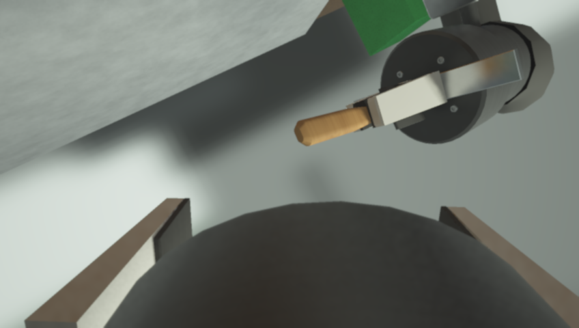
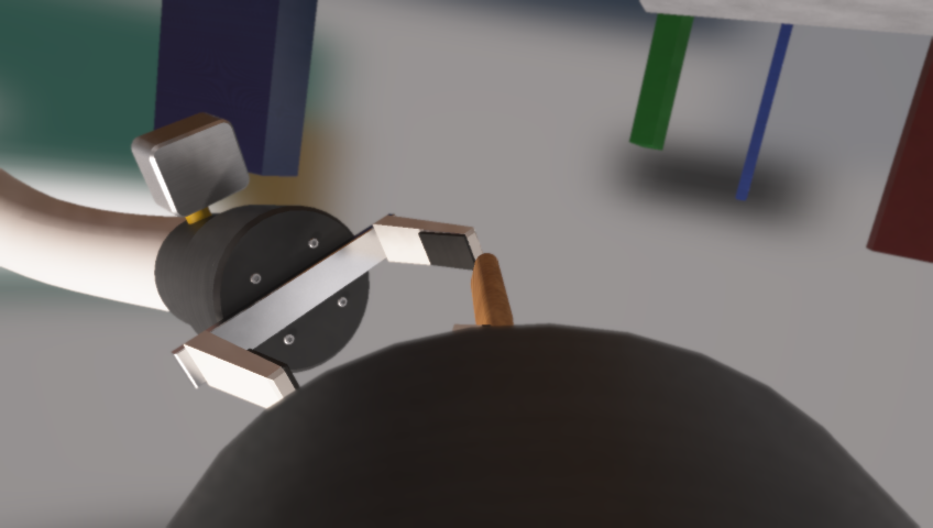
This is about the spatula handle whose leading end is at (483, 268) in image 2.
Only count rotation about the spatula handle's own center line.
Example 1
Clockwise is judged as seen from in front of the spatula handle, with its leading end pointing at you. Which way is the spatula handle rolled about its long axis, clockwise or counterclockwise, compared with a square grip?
Counterclockwise
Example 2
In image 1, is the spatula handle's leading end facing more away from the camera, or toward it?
Toward
